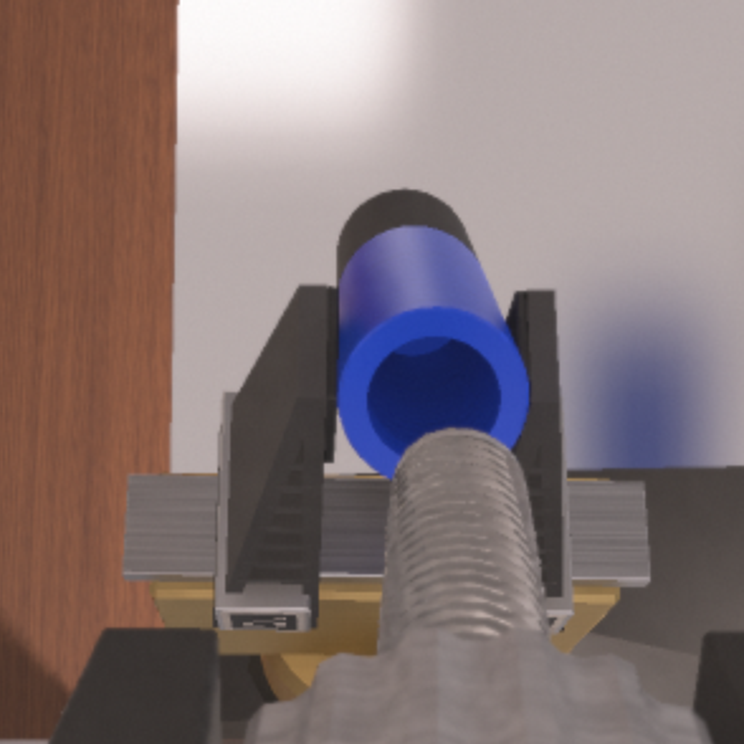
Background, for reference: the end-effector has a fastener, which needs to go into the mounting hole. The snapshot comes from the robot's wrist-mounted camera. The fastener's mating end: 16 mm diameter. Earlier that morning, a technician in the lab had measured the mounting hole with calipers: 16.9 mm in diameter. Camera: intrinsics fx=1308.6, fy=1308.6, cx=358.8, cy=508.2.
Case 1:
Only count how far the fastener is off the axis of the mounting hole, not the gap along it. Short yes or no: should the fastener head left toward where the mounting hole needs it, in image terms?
Yes
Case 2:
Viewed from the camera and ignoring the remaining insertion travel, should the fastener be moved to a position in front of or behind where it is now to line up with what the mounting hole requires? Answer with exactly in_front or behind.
in_front
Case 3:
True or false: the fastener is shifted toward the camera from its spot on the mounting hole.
False
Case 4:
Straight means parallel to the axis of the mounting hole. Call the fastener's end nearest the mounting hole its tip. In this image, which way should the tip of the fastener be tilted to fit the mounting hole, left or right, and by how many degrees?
Left, 4 degrees
